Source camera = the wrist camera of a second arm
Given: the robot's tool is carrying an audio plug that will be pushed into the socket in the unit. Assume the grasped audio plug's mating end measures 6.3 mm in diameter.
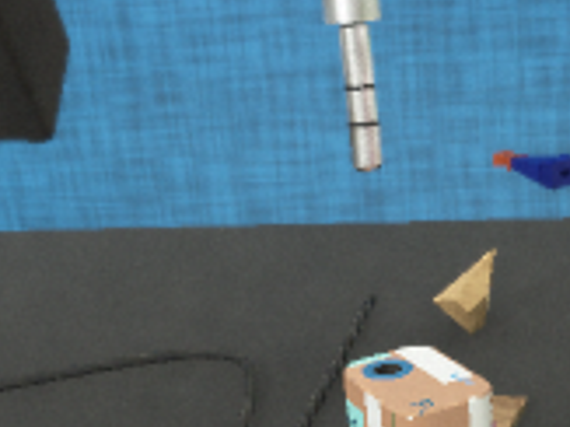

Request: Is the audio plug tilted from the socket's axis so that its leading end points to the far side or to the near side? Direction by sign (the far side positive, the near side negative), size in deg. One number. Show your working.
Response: If it were straight, the audio plug would be seen about 76° from end-on
It's seen about 85° from end-on
Its top leans 85 - 76 = 9° to the far side, so its leading end points to the near side
So: -9

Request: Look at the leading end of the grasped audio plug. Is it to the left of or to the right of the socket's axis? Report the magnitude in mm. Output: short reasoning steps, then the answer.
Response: Leading end at (368, 169), socket at (387, 369)
Gap along the axis ≈ 45.8 mm
Pushed straight in, it lands at (386, 371)
Its miss has a component of 1.2 px left
Scale that way ≈ 4.51 px/mm
Offset = 1.2 / 4.51 = 0.3 mm
So: left, 0.3 mm

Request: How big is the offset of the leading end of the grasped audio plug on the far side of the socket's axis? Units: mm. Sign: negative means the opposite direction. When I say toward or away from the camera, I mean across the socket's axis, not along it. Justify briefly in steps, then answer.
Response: Leading end at (368, 169), socket at (387, 369)
Gap along the axis ≈ 45.8 mm
Pushed straight in, it lands at (386, 371)
Its miss has a component of 2.2 px to the near side
Scale that way ≈ 1.77 px/mm
Offset = 2.2 / 1.77 = 1.2 mm
So: -1.2
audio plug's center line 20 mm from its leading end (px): (358, 72)
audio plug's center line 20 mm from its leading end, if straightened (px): (359, 73)
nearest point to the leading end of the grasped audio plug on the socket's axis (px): (369, 168)
